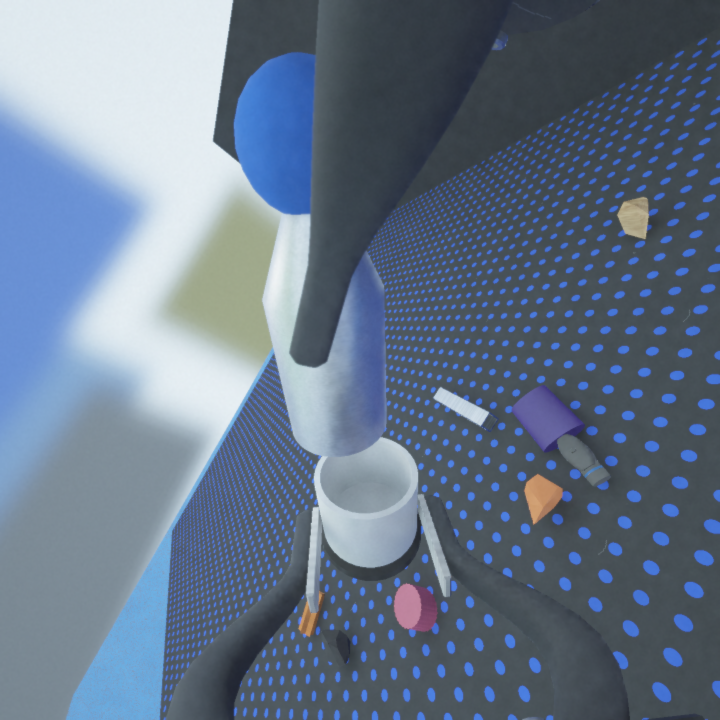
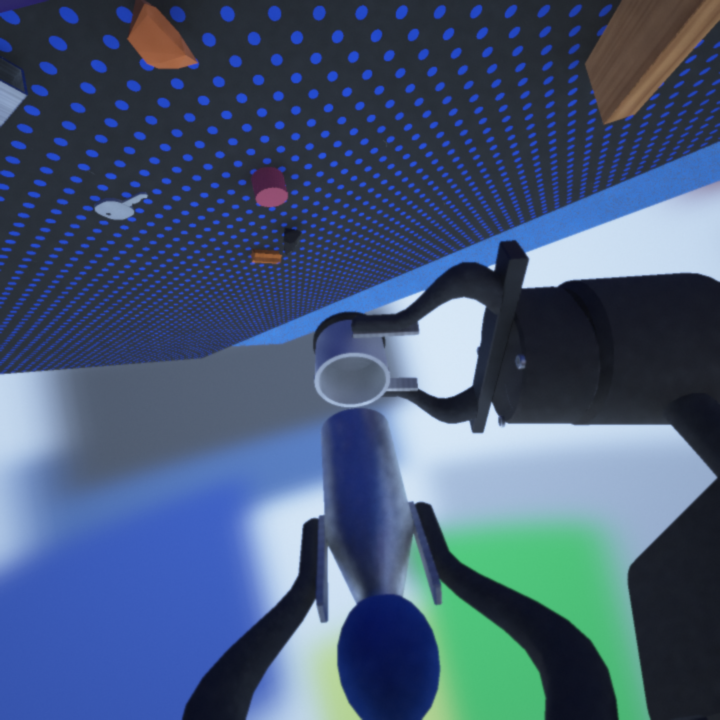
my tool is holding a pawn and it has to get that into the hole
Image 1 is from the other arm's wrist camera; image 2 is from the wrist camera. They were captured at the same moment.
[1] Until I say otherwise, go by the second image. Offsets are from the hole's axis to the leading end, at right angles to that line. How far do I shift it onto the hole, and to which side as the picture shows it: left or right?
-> 1 mm to the right
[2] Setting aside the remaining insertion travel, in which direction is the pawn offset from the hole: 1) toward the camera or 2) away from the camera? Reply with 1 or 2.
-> 2
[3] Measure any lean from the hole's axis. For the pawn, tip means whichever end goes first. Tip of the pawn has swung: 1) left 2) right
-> 1
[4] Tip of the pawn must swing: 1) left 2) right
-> 2
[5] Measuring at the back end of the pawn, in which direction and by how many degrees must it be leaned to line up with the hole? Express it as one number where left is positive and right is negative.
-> +3°
